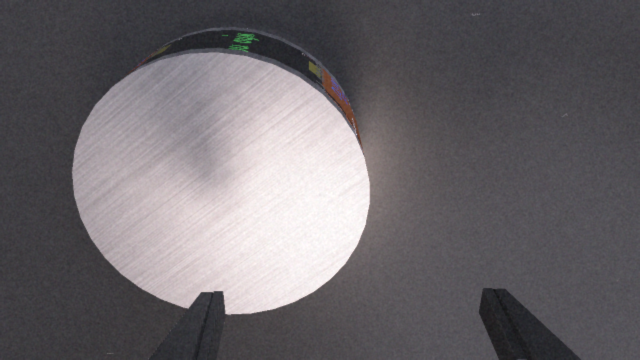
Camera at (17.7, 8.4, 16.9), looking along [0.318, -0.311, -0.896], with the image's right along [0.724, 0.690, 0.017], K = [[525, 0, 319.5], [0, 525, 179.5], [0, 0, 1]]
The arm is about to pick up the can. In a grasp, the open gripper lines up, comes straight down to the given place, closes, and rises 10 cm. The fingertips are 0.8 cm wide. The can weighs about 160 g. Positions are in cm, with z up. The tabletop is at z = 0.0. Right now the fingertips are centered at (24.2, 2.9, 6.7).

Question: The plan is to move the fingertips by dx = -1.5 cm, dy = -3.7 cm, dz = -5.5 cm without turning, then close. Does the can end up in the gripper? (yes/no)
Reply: no

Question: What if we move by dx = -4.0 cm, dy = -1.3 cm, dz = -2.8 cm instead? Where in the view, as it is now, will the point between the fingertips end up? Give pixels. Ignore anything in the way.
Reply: (209, 186)
